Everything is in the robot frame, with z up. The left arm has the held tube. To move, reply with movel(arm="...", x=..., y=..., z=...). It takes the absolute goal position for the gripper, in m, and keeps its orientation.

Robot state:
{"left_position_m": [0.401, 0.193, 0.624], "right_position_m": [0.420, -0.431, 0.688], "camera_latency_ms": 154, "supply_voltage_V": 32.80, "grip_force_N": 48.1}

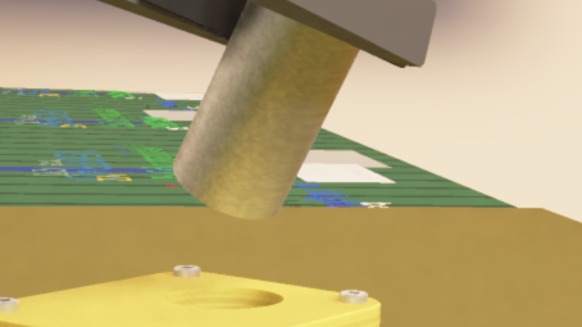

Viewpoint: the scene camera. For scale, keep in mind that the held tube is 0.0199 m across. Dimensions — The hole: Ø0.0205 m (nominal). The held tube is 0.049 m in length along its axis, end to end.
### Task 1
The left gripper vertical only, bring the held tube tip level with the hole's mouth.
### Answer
movel(arm="left", x=0.401, y=0.193, z=0.604)
